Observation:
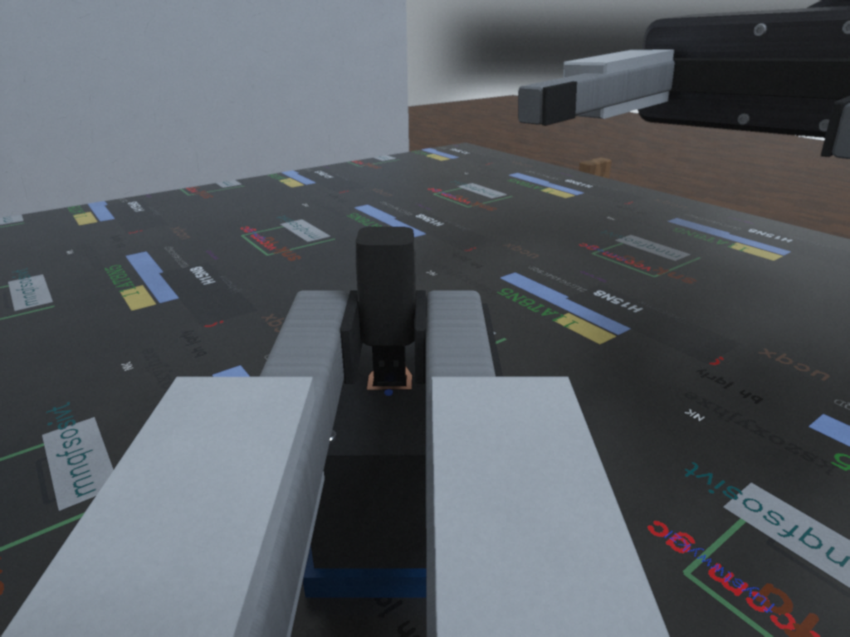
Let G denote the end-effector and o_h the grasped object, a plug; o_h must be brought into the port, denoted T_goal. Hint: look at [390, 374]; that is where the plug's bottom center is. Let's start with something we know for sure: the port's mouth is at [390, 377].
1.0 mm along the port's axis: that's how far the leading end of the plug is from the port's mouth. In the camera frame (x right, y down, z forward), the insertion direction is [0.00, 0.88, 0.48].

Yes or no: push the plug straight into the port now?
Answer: Yes. It's lined up and straight, so guide it straight in.
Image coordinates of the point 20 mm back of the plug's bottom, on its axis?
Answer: [387, 305]
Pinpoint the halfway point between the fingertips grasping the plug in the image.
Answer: [388, 315]
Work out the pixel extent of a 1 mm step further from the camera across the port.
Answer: 2.2
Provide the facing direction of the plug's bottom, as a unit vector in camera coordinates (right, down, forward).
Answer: [0.00, 0.88, 0.48]
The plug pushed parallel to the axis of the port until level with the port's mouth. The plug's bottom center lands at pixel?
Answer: [390, 377]
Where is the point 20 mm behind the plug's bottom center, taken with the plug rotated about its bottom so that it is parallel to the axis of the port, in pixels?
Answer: [387, 305]
